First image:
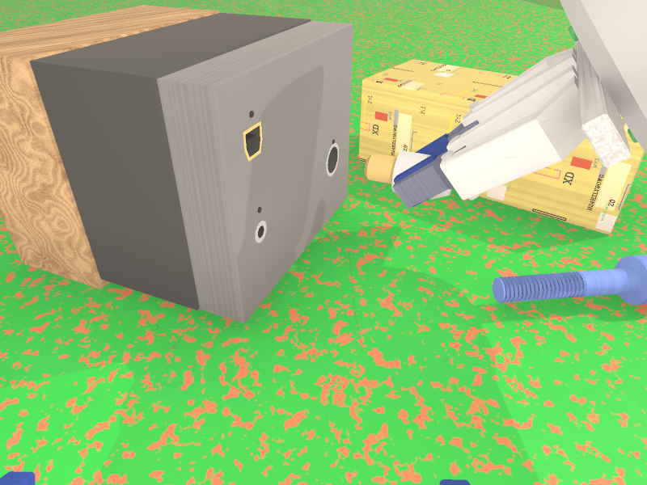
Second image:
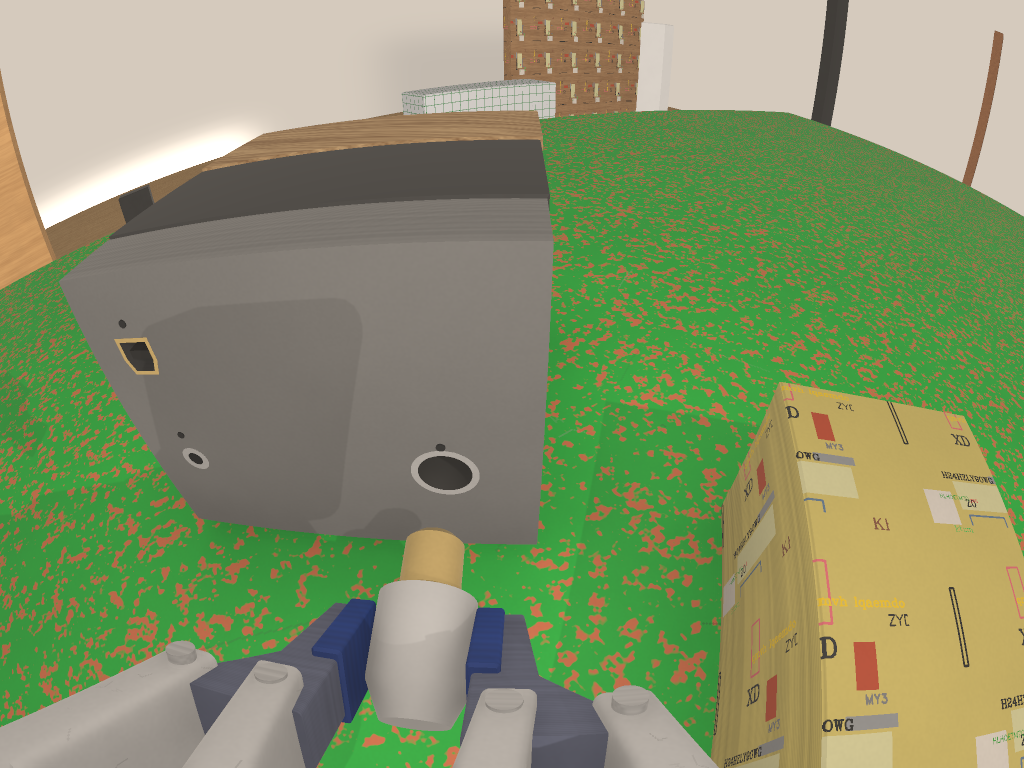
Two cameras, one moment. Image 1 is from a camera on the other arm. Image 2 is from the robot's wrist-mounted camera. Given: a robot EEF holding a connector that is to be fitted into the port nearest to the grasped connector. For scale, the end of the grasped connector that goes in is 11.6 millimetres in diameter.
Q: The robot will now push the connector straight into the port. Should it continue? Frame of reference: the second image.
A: Yes. It's lined up and straight, so push it straight in.
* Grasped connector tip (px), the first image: (367, 165)
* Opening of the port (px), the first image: (332, 159)
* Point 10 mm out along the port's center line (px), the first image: (353, 163)
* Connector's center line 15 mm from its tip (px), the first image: (400, 171)
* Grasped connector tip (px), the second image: (436, 538)
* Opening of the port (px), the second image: (445, 473)
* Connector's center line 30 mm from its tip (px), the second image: (418, 684)
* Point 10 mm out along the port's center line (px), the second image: (440, 511)
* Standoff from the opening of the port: 16.6 mm
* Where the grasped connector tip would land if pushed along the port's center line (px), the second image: (444, 473)
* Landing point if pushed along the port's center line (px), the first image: (332, 159)
